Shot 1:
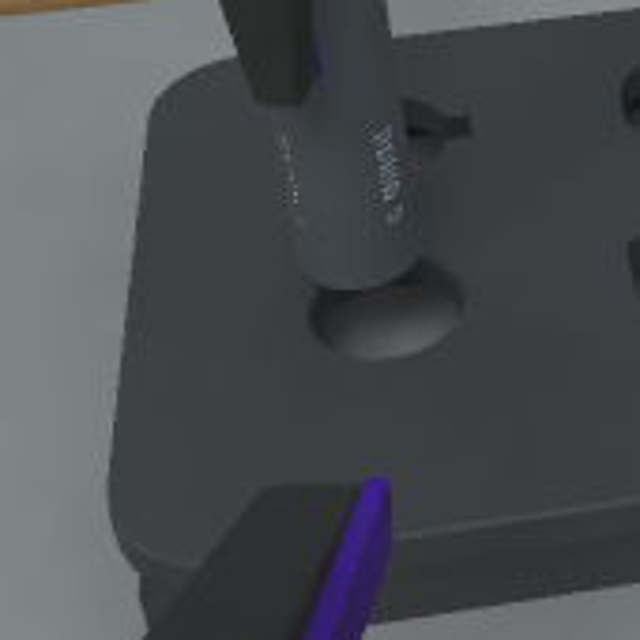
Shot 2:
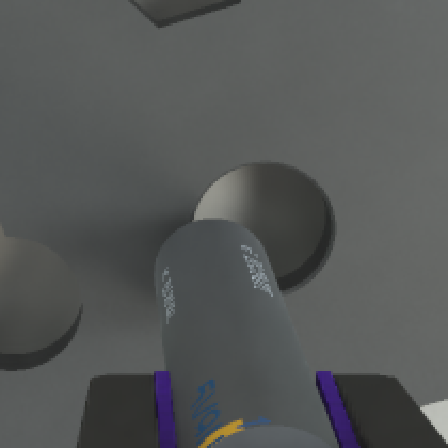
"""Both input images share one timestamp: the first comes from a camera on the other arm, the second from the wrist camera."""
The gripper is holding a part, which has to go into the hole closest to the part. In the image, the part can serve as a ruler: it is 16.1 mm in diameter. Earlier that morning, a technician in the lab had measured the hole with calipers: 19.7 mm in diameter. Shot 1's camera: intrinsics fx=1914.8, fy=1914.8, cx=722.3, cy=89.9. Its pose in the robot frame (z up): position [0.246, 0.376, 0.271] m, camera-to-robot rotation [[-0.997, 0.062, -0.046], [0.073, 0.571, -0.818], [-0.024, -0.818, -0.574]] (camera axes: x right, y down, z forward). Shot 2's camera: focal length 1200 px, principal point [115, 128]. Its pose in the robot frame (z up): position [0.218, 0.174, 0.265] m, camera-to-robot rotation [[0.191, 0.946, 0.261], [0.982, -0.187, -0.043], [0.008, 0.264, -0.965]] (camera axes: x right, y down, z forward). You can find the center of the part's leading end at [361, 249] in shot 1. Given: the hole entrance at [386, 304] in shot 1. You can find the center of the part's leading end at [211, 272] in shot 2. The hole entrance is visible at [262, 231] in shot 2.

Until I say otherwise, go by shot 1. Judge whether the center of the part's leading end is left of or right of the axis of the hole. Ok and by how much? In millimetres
Left, 2 mm
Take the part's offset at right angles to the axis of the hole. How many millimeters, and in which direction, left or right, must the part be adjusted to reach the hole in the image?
2 mm, right
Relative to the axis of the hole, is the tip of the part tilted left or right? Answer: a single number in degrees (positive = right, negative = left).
0
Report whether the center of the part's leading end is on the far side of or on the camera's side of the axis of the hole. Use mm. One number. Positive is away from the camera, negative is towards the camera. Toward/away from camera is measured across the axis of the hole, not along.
+9
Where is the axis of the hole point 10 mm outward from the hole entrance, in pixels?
[376, 245]
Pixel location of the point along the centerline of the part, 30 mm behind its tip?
[329, 63]
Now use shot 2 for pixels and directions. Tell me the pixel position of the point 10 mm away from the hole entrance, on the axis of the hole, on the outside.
[271, 257]
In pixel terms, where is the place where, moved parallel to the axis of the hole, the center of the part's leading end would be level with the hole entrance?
[209, 265]
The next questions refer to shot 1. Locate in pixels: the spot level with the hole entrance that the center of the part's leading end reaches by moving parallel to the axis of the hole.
[364, 265]
